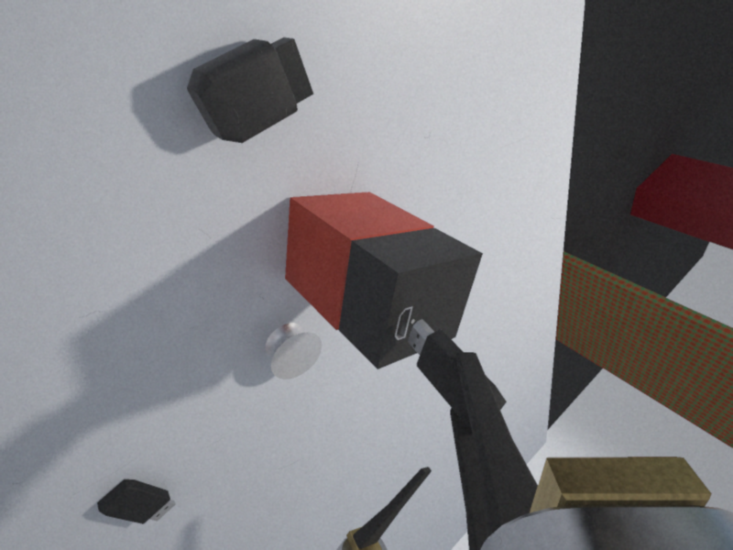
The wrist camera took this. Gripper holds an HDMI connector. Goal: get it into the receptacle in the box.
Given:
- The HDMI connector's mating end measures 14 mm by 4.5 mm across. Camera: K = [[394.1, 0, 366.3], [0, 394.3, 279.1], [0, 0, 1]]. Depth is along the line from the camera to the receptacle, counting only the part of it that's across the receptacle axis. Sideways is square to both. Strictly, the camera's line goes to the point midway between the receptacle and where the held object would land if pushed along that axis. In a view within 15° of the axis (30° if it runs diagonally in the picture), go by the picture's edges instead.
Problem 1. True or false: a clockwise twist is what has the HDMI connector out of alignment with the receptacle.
False

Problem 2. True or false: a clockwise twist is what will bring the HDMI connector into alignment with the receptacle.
True

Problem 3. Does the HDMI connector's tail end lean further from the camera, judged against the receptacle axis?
Yes

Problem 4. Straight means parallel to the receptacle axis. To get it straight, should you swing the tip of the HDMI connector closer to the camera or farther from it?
farther

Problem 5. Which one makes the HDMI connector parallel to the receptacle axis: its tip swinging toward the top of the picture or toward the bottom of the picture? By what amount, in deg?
8° down

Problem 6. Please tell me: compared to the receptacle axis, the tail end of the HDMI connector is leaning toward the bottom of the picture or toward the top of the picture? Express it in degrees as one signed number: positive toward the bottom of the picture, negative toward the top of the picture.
8
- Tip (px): (413, 331)
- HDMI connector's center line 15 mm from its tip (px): (437, 358)
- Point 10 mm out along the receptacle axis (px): (419, 337)
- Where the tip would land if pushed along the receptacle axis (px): (404, 324)
